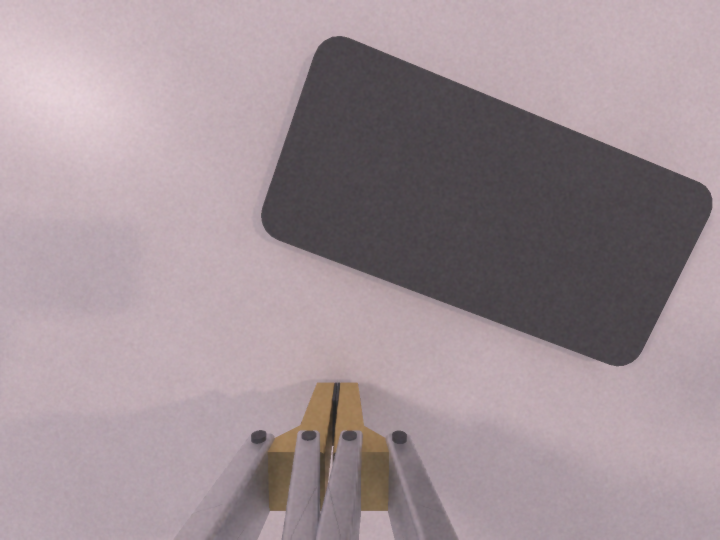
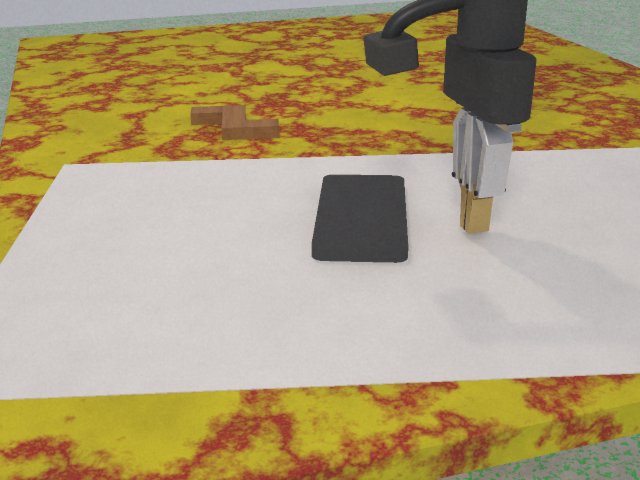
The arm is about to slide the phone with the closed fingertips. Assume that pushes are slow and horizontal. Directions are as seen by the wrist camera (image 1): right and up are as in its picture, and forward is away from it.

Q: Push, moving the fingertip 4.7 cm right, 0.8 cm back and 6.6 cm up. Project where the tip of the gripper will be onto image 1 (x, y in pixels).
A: (453, 247)

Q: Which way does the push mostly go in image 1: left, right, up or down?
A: up

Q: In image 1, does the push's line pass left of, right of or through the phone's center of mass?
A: Through it

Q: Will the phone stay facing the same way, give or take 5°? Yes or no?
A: Yes

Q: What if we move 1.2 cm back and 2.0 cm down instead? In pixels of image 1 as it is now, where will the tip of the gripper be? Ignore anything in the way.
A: (335, 466)

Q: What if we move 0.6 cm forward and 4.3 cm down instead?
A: (338, 495)
